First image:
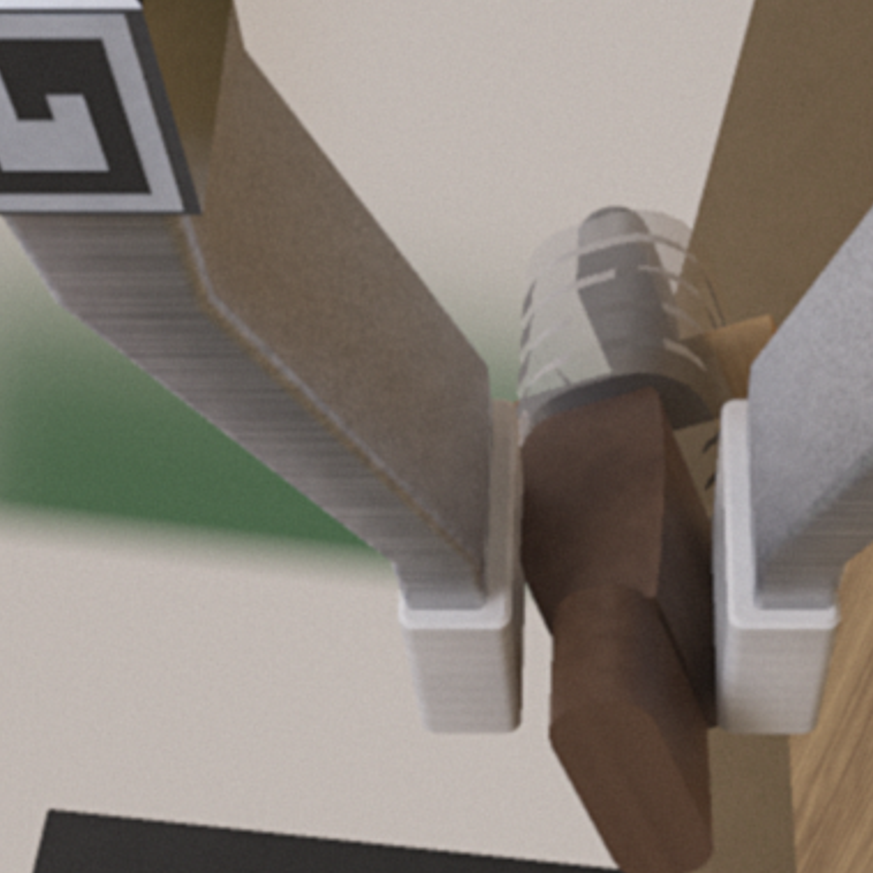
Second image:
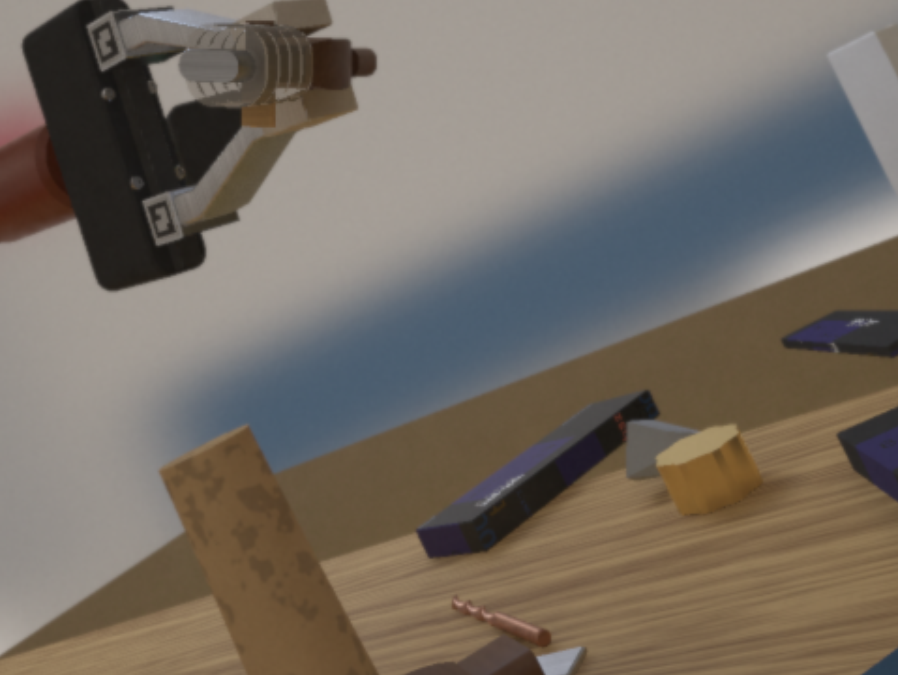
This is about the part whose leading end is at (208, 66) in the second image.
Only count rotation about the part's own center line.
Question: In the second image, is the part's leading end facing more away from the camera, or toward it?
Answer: Toward

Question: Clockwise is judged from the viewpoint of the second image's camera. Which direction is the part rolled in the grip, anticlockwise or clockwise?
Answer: Clockwise

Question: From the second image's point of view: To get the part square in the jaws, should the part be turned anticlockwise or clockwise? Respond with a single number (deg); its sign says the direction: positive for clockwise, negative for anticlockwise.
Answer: -19

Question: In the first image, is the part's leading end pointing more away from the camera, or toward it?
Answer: Away

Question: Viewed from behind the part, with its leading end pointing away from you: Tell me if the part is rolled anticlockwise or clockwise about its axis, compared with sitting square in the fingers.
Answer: Anticlockwise

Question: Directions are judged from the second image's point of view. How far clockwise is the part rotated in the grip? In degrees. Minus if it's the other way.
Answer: 19
